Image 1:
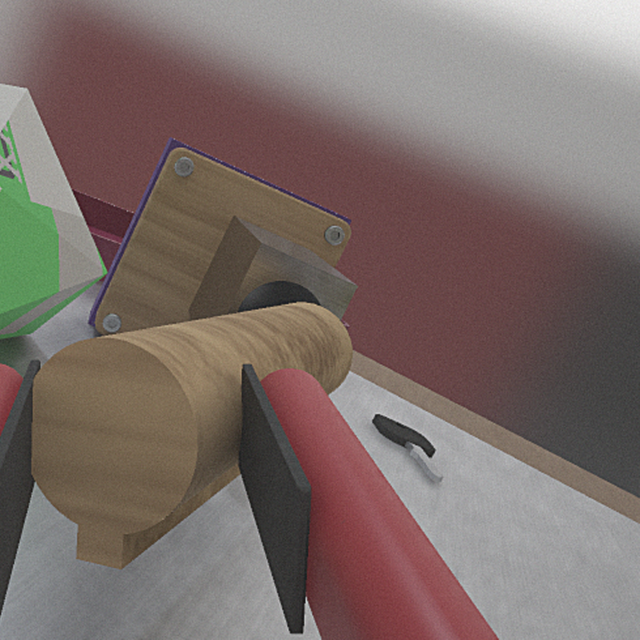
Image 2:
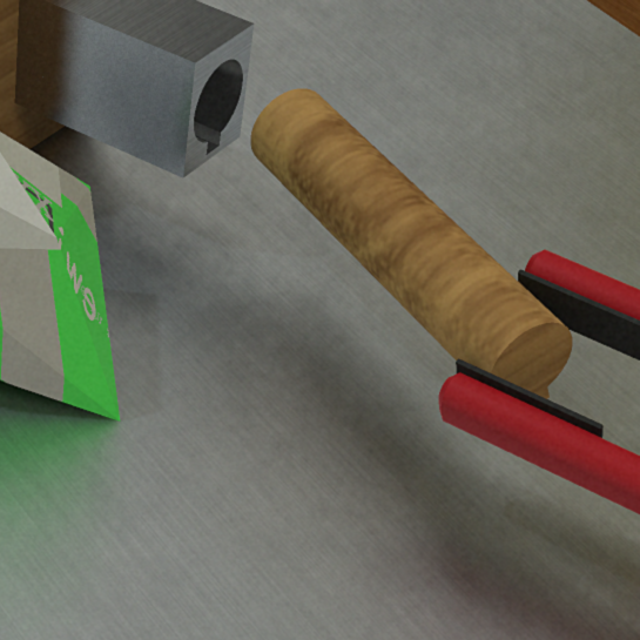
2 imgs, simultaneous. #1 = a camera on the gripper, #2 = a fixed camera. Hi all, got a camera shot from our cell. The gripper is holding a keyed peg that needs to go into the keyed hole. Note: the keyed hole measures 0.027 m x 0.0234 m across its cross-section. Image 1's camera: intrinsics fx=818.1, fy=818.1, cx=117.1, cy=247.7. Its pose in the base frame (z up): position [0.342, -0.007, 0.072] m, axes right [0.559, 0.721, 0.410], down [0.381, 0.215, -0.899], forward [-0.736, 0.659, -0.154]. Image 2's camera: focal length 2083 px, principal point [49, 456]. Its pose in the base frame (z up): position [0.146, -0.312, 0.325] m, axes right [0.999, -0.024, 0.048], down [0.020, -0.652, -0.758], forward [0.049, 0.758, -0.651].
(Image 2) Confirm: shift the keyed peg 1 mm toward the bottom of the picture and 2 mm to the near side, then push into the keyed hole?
Not yet. Tilt the keyed peg's tail end 15 deg toward the top of the picture and 22 deg to the far side, pivoting on its tip. Turn it 23 deg clockwise, as seen from its tail end. Then make that move, and push it straight in.
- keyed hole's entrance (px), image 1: [280, 324]
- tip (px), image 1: [302, 351]
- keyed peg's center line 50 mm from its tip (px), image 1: [242, 376]
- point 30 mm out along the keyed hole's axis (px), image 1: [304, 358]
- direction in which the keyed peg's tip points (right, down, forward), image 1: [0.42, 0.02, 0.91]
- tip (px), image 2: [288, 127]
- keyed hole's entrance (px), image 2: [218, 101]
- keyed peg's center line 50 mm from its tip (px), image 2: [393, 229]
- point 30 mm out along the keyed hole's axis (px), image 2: [314, 141]
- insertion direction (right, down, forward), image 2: [-0.79, -0.42, 0.44]
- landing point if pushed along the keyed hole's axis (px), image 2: [222, 99]
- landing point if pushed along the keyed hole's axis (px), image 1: [285, 328]

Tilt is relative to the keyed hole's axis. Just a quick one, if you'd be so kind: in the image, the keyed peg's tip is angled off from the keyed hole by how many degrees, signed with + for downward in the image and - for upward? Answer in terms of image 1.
+10°

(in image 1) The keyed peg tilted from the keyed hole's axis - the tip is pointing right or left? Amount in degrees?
right, 24 deg

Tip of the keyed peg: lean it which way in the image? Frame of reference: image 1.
Left
